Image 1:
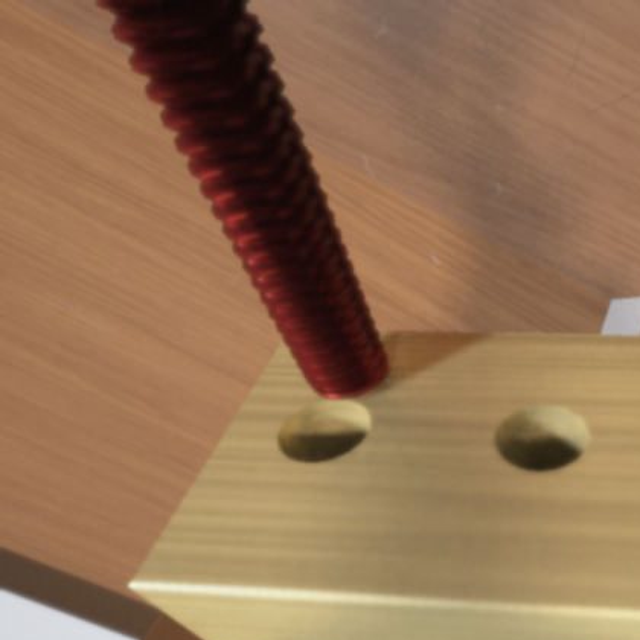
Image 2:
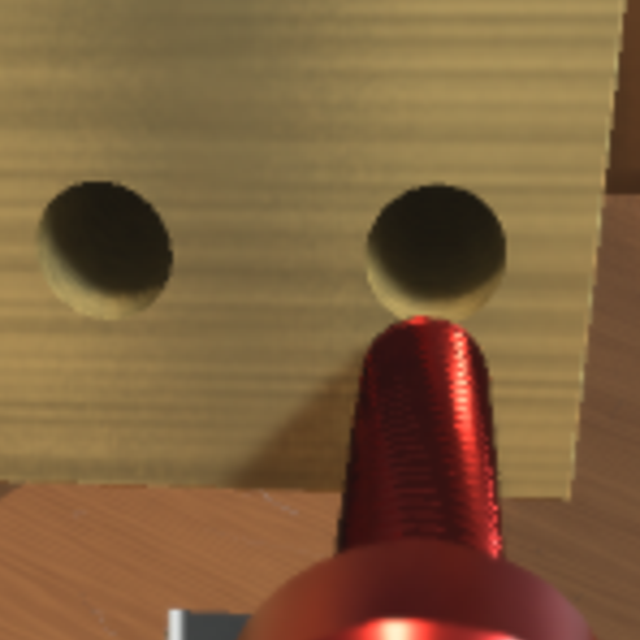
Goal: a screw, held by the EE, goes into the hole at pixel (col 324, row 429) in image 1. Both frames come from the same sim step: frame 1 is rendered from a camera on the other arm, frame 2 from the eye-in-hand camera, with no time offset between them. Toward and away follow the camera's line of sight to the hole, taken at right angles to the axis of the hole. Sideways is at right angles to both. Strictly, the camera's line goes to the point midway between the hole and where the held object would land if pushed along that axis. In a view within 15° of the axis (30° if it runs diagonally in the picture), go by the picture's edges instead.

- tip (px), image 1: (350, 374)
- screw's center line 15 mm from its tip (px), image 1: (271, 204)
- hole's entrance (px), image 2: (435, 257)
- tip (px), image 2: (423, 377)
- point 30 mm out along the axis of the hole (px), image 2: (423, 489)
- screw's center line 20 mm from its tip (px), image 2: (420, 516)
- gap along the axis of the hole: 0.5 mm
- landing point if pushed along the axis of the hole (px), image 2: (424, 374)
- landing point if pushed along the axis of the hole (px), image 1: (352, 378)
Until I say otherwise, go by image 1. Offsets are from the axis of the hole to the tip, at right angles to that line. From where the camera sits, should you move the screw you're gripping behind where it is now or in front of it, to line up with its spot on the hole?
In front
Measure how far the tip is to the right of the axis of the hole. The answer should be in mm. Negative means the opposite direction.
4.2
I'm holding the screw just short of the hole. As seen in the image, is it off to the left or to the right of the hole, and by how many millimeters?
To the right, 4.2 mm
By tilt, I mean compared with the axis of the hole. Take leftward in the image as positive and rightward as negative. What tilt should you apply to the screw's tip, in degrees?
2.0°
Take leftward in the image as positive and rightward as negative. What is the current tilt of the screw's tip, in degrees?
-2.0°
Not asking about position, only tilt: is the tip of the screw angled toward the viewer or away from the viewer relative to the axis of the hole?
away
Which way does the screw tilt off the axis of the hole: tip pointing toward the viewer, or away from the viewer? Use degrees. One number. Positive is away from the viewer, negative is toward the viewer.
1.9
